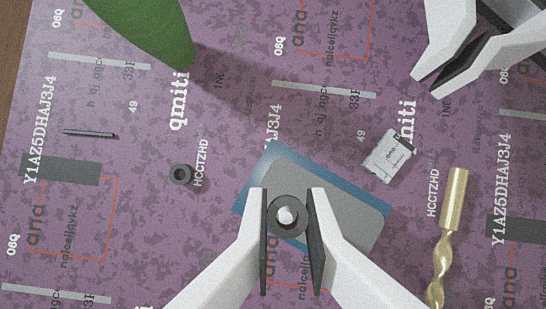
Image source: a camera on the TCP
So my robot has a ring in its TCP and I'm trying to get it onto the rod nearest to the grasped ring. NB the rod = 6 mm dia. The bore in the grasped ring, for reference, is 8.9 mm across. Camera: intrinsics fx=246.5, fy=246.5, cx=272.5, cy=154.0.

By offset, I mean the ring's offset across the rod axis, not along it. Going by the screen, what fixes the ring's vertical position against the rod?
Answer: Bring it lower
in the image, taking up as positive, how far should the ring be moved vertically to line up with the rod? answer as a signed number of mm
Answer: -3.5 mm
